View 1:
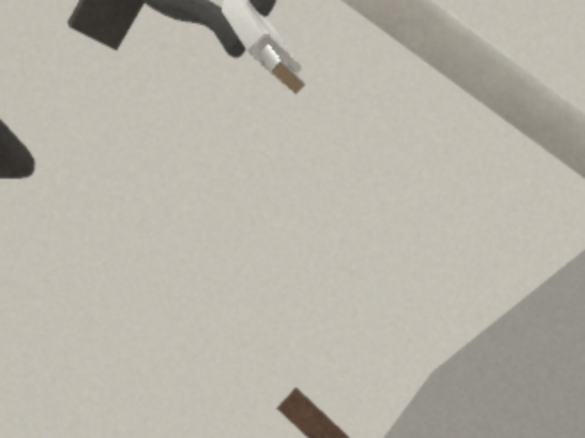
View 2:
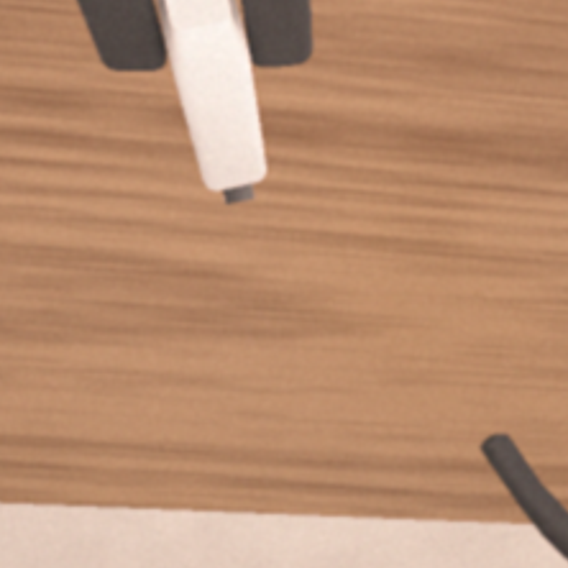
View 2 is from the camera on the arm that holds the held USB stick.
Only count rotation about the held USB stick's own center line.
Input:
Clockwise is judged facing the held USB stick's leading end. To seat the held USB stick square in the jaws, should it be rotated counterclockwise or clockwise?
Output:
counterclockwise
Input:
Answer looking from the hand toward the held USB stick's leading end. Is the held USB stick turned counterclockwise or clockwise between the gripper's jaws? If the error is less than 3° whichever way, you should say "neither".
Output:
counterclockwise
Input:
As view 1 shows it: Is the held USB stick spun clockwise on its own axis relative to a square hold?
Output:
yes
